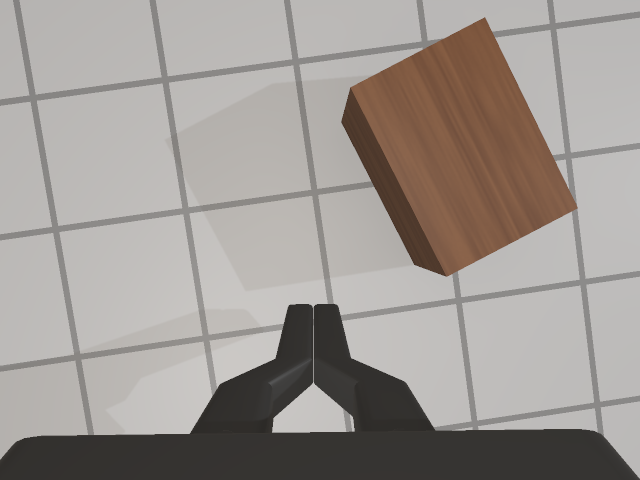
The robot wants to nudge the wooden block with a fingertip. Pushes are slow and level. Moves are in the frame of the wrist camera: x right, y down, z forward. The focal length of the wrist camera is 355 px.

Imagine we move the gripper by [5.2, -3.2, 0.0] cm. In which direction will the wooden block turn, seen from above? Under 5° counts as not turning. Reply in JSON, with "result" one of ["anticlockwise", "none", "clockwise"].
{"result": "anticlockwise"}
